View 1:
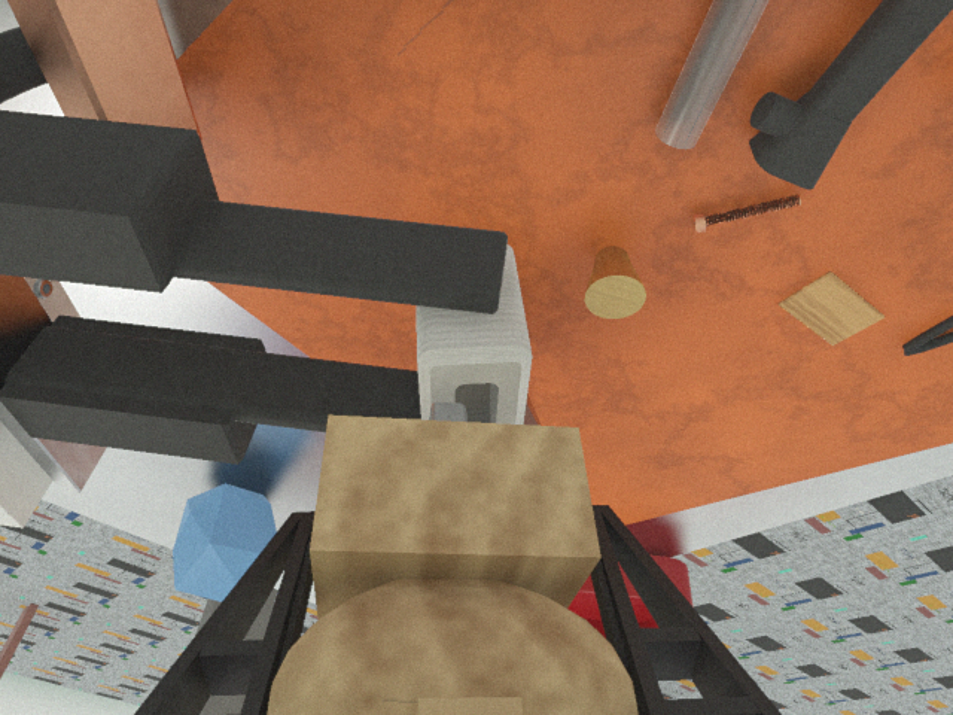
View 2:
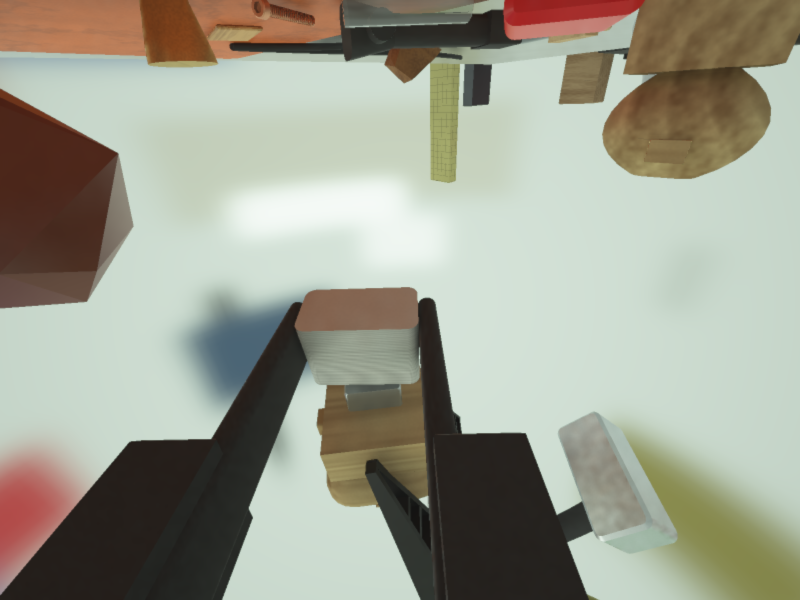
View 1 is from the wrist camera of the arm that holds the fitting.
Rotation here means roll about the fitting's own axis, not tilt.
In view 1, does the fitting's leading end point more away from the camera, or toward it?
Away

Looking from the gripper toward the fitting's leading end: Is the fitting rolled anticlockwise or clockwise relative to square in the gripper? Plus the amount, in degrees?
7 deg clockwise

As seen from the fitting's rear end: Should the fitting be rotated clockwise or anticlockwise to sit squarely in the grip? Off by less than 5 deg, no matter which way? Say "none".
Anticlockwise

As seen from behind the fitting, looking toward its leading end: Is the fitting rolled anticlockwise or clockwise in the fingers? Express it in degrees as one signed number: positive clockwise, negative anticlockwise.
+7
